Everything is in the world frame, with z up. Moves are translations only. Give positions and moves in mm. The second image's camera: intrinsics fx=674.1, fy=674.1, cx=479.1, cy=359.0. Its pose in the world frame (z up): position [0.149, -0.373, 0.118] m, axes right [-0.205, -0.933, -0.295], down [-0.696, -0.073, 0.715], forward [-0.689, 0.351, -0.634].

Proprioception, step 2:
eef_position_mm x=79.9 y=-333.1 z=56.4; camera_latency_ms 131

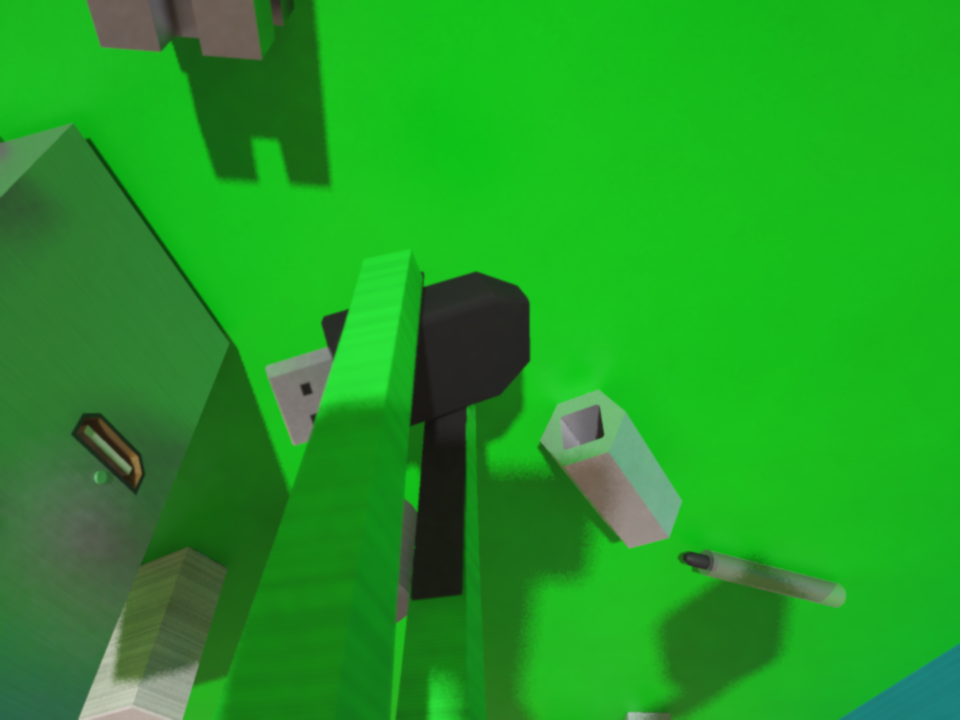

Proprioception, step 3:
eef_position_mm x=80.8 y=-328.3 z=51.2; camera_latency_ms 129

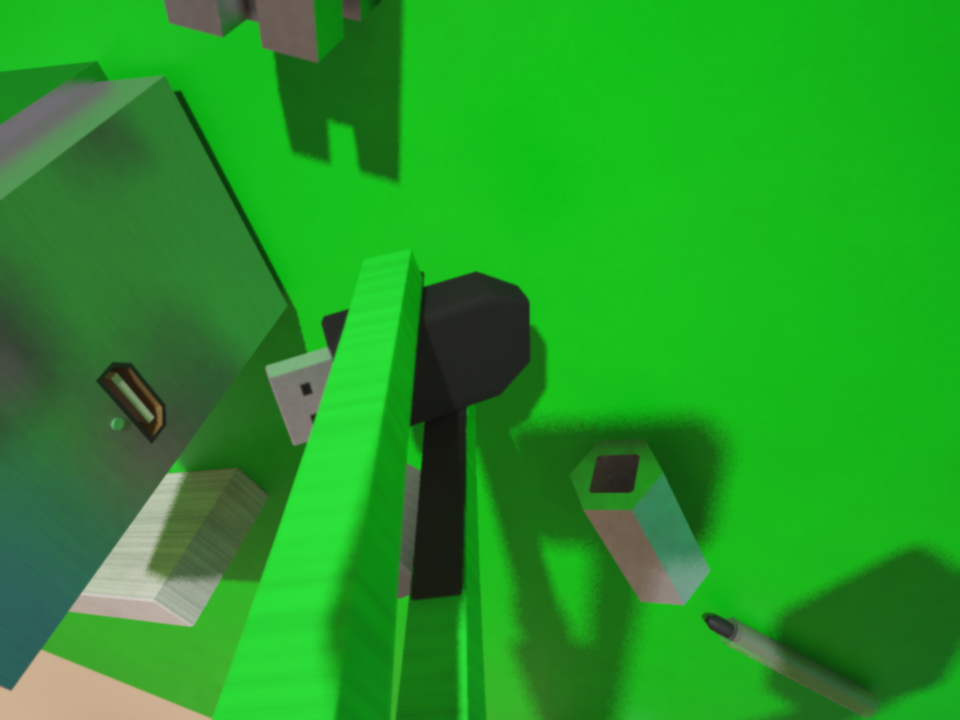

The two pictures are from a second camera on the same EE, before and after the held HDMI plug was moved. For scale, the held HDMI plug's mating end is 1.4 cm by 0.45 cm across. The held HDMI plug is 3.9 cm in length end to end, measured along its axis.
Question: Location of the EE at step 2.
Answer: x=79.9 y=-333.1 z=56.4
